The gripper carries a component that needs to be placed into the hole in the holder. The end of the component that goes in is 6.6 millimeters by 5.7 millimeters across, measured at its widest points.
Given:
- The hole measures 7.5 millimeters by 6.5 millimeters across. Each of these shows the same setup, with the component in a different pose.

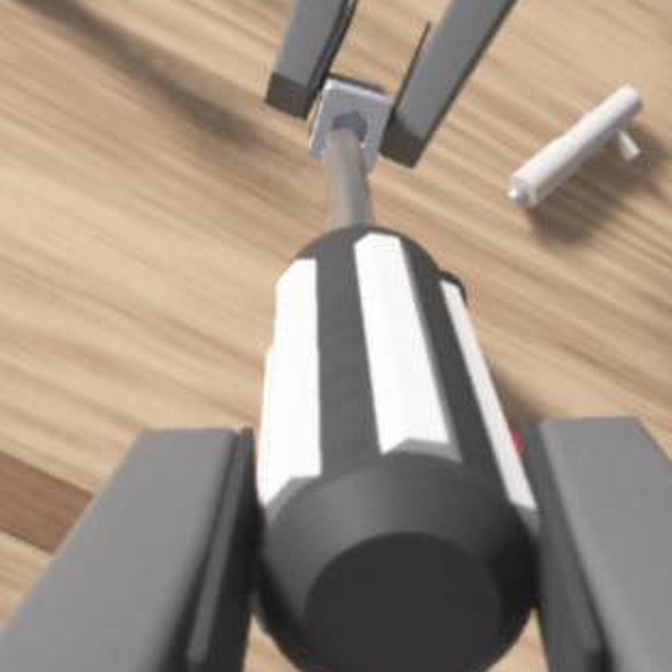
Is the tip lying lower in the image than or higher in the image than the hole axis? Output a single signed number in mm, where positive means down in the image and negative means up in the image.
-1.4
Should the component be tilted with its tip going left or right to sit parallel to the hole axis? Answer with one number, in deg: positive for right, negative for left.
0
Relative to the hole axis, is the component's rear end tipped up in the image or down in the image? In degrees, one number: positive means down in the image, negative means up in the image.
3
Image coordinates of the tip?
(342, 145)
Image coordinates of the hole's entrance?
(349, 130)
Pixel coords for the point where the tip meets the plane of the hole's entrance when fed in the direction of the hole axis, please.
(339, 122)

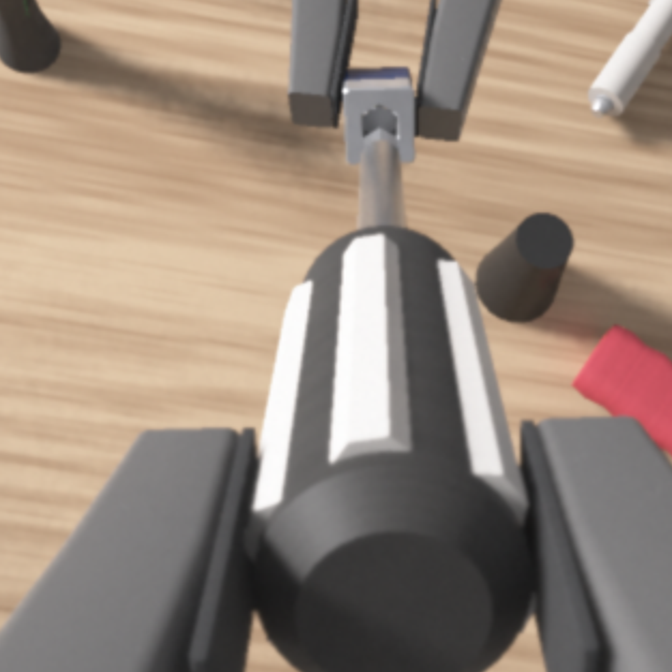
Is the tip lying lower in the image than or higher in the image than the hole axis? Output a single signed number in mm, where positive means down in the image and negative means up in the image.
0.0
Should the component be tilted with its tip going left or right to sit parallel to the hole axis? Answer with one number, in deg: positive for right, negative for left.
0
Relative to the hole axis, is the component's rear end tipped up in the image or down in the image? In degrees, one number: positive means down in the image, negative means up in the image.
0
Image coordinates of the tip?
(380, 147)
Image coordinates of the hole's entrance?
(379, 126)
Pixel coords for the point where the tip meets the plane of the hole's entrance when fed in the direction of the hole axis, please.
(379, 126)
